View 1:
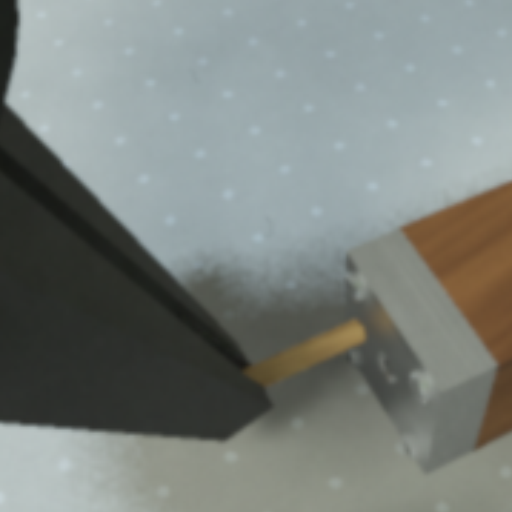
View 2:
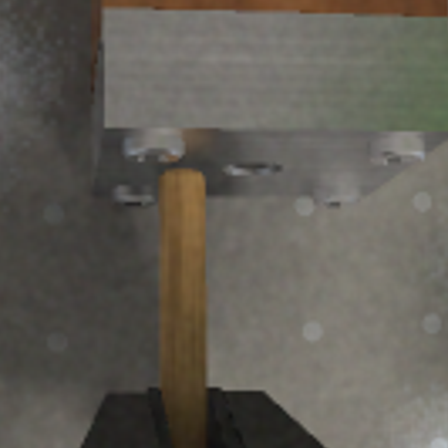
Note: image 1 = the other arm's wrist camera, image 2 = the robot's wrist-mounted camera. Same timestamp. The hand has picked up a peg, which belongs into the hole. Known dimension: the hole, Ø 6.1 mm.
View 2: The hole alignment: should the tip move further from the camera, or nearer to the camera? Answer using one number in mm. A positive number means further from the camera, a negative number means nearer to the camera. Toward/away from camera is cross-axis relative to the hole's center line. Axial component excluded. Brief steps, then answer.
View 2: tip at [181, 172], hole at [253, 169]
View 1: tip at [361, 329], hole at [386, 368]
Let g be the gap along the axis, d the offset away from view 2's camera, and s the offset to the right in view 2
s ≈ -8.5 mm
In view 2 it looks 0.1 mm out along the axis: 0.98 g + 0.21 d + 0.01 s = 0.1
In view 1 it looks -9.8 mm across the axis (down is positive): 0.57 d + 0.82 s = -9.8
Solving: g = 1.3 mm, d = -5.0 mm
=> +5.0
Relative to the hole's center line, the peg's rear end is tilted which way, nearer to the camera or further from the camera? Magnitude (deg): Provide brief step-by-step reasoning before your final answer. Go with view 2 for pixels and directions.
If it were straight, the peg would be seen about 78° from end-on
It's seen about 78° from end-on
Its rear end leans 78 - 78 = 0°
=> 0°
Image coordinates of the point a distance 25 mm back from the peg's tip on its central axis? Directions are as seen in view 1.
[257, 377]
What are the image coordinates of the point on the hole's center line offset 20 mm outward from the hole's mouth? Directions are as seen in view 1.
[304, 406]
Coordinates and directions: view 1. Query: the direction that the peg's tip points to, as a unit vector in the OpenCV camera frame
[0.89, -0.41, 0.20]
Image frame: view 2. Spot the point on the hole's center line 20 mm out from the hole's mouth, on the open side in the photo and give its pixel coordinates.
[256, 335]
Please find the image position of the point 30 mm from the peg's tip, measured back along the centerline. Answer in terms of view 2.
[183, 433]
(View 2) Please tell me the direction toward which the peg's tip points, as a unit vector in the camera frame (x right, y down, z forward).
[0.00, -0.97, 0.23]
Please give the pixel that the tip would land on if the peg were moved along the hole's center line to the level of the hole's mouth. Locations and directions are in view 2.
[181, 162]
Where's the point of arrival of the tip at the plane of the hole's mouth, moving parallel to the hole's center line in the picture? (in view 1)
[366, 327]
